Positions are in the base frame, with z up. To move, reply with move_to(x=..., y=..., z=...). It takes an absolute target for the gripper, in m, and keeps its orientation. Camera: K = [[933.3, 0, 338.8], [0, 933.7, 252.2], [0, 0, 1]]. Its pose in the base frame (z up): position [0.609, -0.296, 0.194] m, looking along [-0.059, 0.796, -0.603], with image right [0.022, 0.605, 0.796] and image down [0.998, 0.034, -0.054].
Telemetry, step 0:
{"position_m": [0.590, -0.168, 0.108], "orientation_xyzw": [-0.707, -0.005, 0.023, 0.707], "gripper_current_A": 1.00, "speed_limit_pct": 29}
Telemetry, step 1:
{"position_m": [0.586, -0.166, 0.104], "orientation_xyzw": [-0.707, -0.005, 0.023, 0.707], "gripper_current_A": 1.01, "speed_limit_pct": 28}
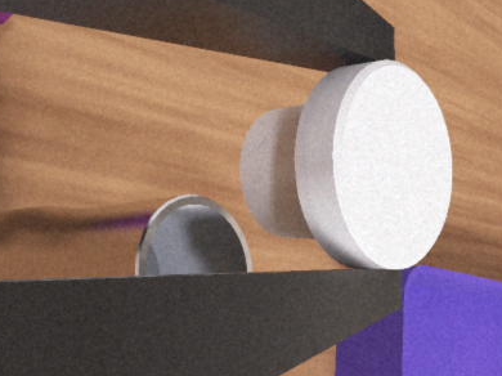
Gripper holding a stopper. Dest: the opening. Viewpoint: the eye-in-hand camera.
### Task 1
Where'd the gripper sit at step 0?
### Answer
[0.590, -0.168, 0.108]

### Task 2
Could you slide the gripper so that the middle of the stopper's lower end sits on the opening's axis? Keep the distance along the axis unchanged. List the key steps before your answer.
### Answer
Now at [0.586, -0.166, 0.104]
Move by [0.018, -0.009, 0.000]
x: 0.586 + 0.018 = 0.604
y: -0.166 - 0.009 = -0.175
z: 0.104 + 0.000 = 0.104
=> move_to(x=0.604, y=-0.175, z=0.104)

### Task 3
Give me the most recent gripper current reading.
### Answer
1.01 A

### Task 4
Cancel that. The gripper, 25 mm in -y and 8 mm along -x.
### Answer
move_to(x=0.578, y=-0.191, z=0.104)
